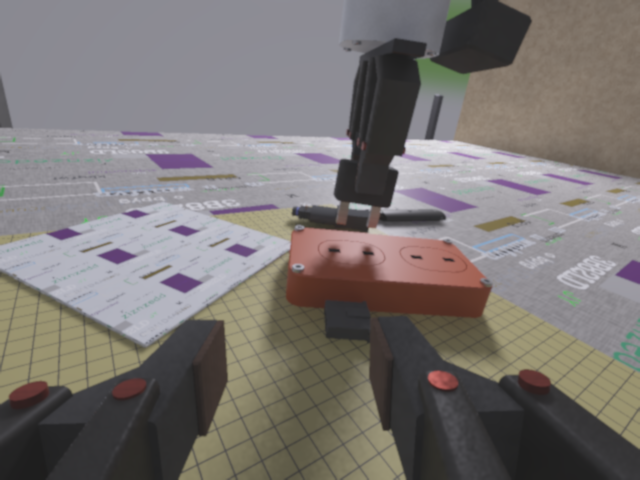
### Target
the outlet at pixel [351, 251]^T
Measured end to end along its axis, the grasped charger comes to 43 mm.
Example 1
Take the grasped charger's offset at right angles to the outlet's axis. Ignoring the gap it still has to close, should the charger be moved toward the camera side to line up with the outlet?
Yes

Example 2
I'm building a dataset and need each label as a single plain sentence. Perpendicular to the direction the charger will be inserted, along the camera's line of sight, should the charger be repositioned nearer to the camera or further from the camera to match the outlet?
It should be repositioned nearer to the camera.

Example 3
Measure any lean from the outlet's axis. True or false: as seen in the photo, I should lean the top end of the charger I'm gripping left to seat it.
True

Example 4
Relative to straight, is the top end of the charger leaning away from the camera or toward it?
It leans 3.9 degrees away from the camera.
